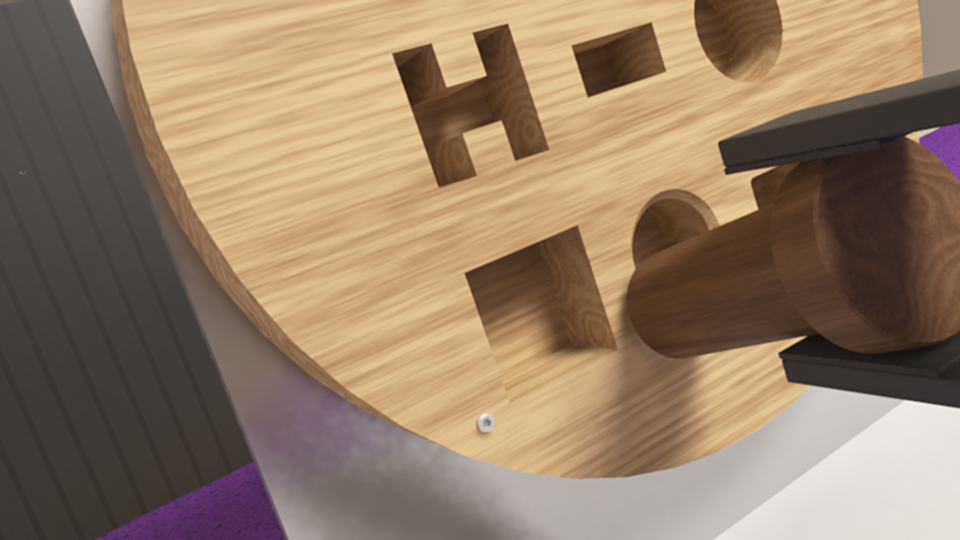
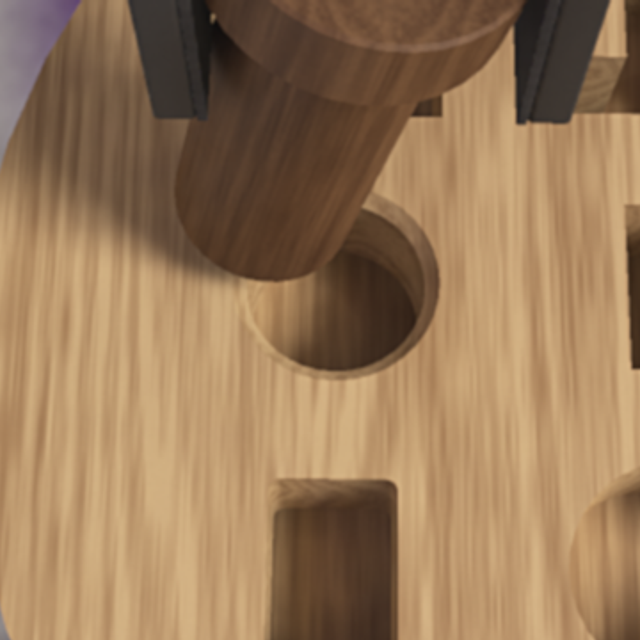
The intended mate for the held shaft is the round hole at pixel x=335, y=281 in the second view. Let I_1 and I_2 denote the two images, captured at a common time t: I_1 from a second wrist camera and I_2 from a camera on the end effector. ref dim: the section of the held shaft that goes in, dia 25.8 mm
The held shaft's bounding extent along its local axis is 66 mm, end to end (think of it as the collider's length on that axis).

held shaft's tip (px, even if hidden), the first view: (671, 305)
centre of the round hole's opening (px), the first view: (679, 249)
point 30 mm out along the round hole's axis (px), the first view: (776, 242)
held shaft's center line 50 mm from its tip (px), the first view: (829, 257)
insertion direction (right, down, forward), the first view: [-0.46, 0.03, 0.89]
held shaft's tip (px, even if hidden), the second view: (262, 203)
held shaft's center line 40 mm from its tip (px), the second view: (323, 43)
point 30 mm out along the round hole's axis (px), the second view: (338, 189)
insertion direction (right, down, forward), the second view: [0.00, 0.23, 0.97]
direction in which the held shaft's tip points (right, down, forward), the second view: [-0.22, 0.27, 0.94]
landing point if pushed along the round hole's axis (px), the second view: (263, 214)
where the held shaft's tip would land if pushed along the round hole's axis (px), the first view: (661, 305)

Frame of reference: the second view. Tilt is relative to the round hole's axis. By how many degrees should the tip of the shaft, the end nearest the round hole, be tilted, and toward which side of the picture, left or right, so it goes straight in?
13° to the right

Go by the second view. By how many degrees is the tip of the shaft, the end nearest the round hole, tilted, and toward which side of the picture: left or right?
13° to the left

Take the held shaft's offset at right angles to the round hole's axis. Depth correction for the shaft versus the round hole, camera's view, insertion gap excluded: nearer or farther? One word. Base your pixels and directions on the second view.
nearer

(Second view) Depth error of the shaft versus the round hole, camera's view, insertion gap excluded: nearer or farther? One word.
farther

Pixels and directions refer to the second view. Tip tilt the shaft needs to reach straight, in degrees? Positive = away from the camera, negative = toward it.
+2°

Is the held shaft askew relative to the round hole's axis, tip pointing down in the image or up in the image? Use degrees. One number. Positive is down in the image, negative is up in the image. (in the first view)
11
